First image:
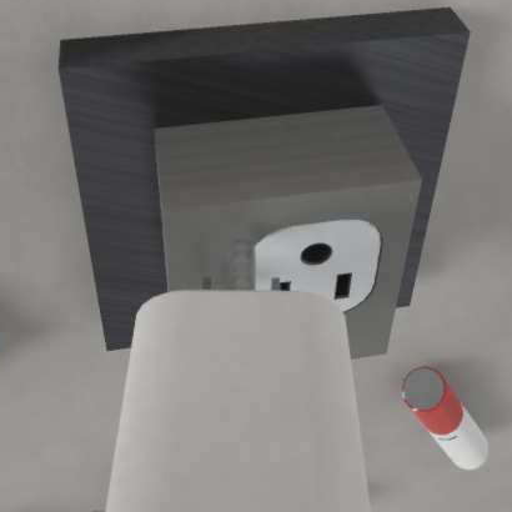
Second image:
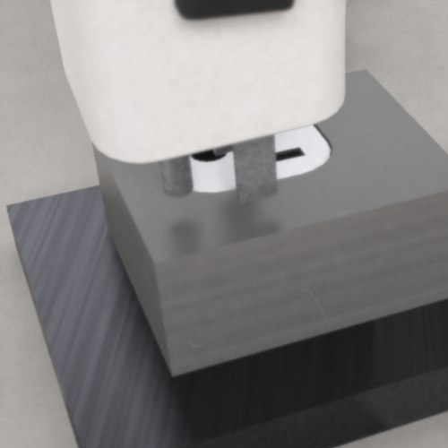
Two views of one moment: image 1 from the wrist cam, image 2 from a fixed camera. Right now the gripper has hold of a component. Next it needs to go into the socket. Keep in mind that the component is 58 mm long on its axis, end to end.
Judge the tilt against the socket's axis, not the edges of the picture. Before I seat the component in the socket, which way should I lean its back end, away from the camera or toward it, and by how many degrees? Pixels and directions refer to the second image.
Away from the camera, by 10 degrees.
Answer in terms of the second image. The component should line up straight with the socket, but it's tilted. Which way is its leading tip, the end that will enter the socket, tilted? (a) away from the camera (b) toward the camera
a
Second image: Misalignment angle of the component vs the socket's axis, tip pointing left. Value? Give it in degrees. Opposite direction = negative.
1
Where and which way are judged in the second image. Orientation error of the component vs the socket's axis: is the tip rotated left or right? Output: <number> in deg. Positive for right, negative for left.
-1
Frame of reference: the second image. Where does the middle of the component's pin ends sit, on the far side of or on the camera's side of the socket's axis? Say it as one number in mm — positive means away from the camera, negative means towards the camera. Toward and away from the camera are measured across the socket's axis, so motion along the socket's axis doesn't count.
-17.1
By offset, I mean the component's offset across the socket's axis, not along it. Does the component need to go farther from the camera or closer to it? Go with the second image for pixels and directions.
Farther from the camera, by 17.1 mm.
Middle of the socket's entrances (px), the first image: x=314, y=274
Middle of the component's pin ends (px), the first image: x=241, y=268
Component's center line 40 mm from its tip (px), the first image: x=238, y=497
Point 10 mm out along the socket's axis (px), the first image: x=327, y=316
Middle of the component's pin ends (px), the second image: x=214, y=180
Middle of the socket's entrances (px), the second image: x=241, y=145
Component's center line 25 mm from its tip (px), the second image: x=201, y=52
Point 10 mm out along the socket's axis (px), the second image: x=236, y=94
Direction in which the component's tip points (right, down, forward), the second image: [-0.05, 0.71, 0.70]
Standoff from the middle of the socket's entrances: 3.6 mm
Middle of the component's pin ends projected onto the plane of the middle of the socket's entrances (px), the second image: x=216, y=199
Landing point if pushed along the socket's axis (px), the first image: x=238, y=253
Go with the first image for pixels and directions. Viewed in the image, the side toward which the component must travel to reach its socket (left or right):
Right
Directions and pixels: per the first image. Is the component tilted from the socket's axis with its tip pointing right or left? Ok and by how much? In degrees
Right, 10°
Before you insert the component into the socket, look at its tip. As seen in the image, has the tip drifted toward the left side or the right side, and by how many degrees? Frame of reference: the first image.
The right side, 10 degrees
